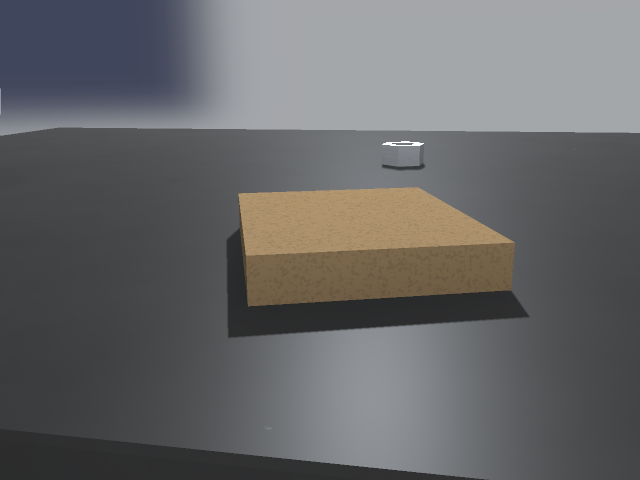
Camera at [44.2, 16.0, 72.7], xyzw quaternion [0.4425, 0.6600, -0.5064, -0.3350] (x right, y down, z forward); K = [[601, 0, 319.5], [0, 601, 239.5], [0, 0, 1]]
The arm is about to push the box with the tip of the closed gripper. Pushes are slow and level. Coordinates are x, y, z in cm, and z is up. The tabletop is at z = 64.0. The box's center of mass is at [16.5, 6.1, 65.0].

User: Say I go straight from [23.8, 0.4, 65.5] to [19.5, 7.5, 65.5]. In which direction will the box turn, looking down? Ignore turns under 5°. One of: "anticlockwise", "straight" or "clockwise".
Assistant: anticlockwise
